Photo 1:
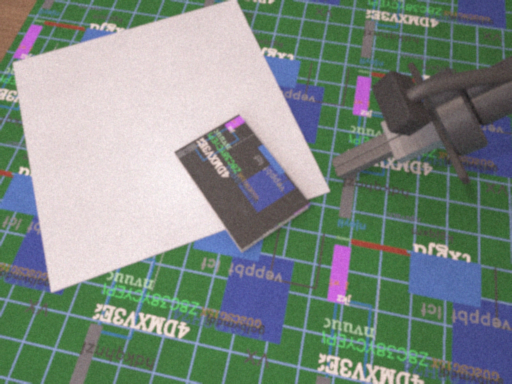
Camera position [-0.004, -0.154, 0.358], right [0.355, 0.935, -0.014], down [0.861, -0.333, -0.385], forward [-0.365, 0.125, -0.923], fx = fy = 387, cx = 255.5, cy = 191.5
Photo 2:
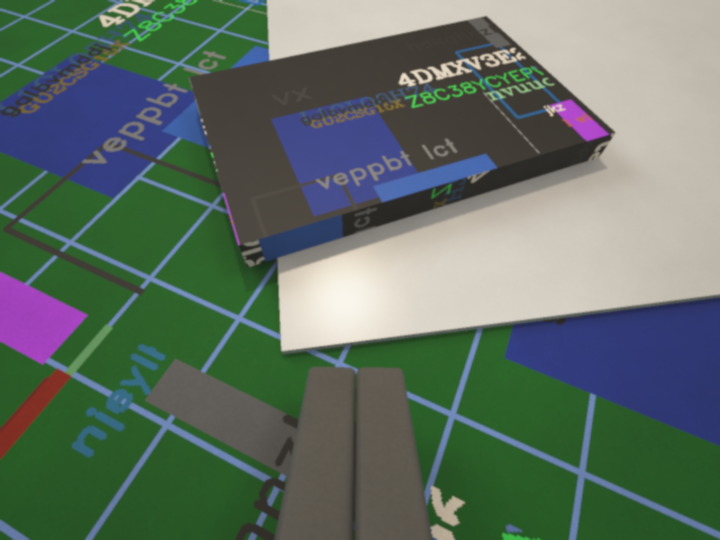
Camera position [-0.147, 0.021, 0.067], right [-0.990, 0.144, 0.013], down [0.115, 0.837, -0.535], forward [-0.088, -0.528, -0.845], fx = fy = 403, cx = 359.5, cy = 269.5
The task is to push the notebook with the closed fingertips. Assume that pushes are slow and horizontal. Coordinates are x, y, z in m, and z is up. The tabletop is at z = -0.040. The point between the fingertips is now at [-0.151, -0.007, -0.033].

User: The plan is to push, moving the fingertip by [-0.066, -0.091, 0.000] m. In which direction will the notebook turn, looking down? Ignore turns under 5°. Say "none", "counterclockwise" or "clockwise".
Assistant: counterclockwise
